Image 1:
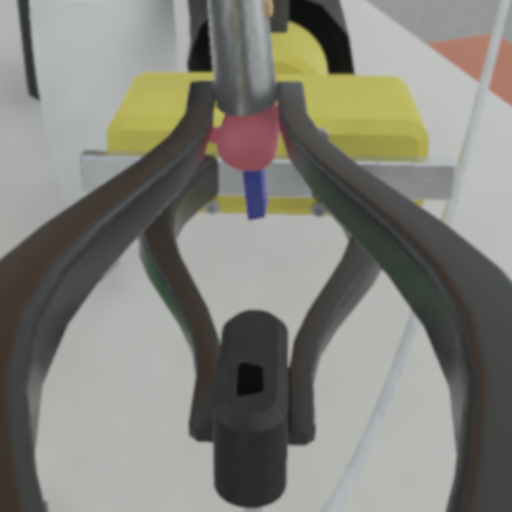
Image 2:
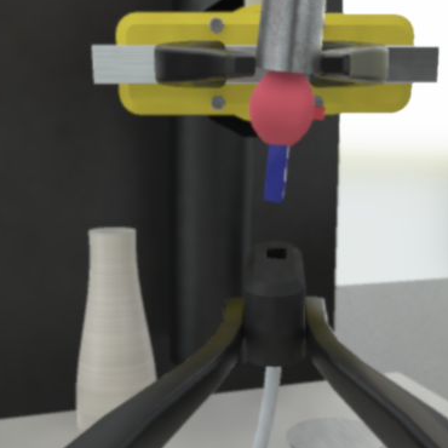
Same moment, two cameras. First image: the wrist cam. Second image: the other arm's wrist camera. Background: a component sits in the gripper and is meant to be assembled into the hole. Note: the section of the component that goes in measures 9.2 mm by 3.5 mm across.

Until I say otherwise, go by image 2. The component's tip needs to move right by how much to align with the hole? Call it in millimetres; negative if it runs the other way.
0
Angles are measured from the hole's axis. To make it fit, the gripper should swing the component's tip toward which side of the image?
Right
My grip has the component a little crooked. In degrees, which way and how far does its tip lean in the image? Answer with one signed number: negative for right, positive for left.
6°
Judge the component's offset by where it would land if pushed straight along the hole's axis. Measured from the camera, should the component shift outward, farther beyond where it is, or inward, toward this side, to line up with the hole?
Outward
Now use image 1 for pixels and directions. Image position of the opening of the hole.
(249, 377)
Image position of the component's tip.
(258, 210)
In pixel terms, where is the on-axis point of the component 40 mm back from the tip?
(239, 20)
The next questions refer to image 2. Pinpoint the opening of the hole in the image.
(276, 252)
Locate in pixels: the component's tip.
(274, 197)
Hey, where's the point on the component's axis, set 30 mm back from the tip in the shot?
(290, 36)
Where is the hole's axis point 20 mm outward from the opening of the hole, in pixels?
(276, 169)
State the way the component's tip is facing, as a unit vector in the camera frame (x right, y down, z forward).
[-0.10, 0.95, 0.31]
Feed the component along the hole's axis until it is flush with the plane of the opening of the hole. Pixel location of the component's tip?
(274, 292)
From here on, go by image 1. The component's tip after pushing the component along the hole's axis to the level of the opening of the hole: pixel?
(257, 295)
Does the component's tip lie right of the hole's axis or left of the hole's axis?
Right
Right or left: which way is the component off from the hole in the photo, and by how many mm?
Right, 1 mm
